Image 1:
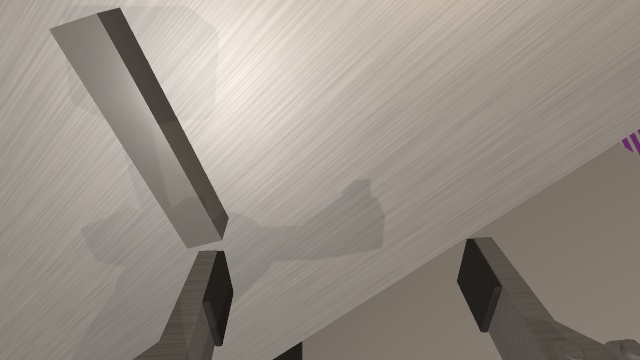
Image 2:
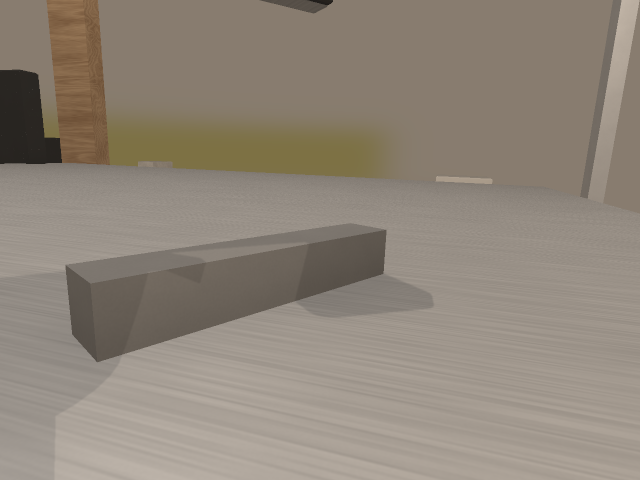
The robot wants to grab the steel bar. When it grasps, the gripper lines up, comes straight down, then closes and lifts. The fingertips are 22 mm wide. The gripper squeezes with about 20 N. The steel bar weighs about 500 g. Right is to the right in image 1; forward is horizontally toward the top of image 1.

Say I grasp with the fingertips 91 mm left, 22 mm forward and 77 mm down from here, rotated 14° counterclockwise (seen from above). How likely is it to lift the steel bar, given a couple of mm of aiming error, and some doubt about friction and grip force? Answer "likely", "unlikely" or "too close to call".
likely
